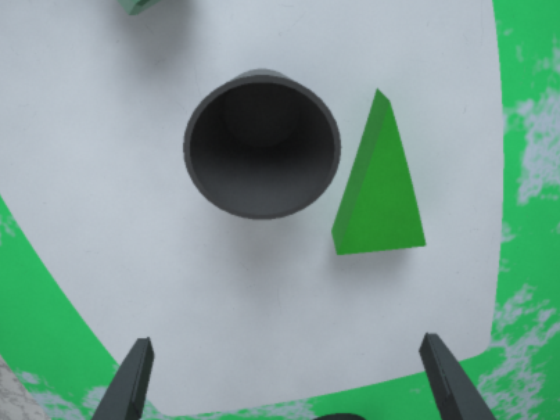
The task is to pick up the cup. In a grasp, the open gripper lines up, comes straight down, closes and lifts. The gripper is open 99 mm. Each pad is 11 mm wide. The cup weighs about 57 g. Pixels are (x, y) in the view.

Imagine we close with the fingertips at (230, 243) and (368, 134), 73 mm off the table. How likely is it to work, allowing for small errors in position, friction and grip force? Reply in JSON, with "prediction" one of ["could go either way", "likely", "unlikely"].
{"prediction": "unlikely"}
